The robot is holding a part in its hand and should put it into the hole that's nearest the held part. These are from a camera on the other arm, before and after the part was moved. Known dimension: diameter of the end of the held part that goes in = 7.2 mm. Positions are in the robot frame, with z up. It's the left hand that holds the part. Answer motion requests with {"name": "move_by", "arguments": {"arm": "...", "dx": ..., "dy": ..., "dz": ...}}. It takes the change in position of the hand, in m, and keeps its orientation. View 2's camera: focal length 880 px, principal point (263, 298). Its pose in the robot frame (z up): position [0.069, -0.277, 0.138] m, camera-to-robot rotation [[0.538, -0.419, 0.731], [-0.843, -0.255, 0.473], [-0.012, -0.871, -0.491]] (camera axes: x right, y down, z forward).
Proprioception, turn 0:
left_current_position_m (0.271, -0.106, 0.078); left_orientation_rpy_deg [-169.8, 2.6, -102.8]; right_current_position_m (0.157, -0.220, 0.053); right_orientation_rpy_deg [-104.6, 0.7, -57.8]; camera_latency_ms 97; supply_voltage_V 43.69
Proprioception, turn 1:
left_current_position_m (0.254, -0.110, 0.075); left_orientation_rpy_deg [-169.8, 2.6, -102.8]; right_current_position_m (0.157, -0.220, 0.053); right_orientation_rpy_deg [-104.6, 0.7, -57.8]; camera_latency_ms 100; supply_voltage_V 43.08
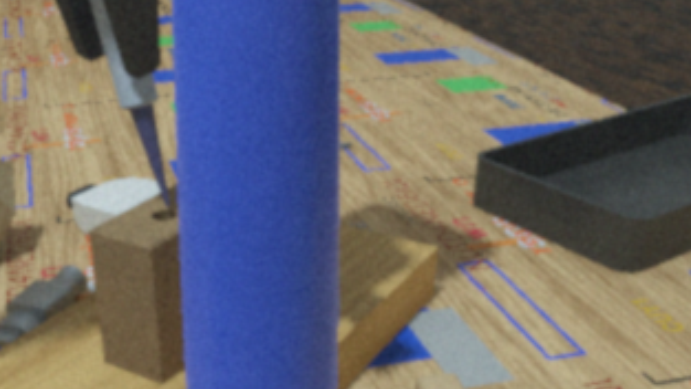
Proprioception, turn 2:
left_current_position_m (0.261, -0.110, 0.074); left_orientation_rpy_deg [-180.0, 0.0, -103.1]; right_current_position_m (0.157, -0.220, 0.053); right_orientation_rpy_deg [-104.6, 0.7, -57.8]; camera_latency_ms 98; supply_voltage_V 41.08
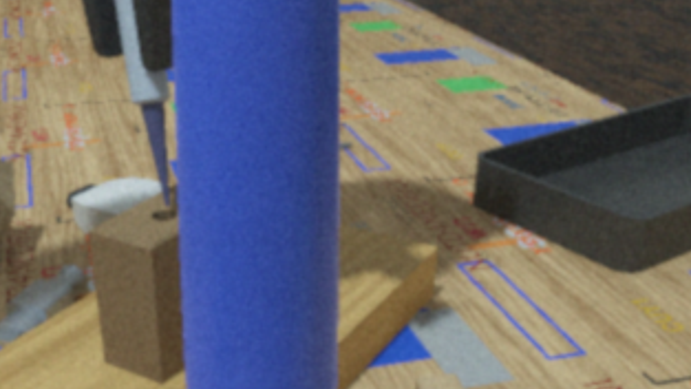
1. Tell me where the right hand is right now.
(0.157, -0.220, 0.053)

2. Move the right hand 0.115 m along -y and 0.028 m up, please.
{"name": "move_by", "arguments": {"arm": "right", "dx": 0.000, "dy": -0.115, "dz": 0.028}}
